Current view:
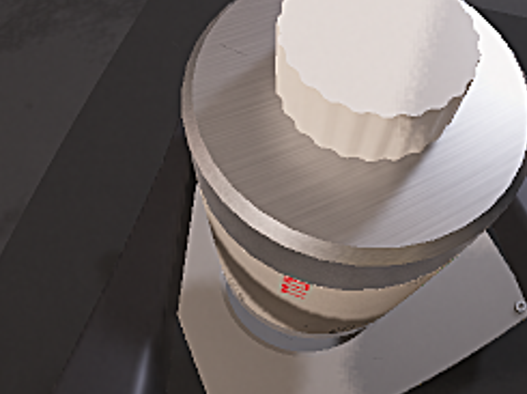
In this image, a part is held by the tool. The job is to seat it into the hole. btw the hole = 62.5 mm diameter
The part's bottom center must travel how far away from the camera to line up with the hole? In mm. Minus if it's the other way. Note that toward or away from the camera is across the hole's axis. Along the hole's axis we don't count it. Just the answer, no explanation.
0.1

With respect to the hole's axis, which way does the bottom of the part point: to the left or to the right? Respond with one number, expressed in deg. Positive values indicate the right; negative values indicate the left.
-0.1
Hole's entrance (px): (307, 273)
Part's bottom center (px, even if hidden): (318, 244)
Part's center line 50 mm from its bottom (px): (339, 177)
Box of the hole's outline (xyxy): [225, 200, 388, 351]
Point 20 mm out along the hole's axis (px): (312, 259)

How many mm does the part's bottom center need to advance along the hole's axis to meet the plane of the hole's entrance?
Can't tell exactly at this size: about 29 to 49 mm. A closer look would settle it.
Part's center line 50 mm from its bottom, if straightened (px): (339, 177)
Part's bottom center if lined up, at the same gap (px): (317, 244)
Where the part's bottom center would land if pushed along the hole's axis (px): (308, 273)
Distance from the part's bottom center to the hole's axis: 0.5 mm
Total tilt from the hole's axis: 0.1 degrees
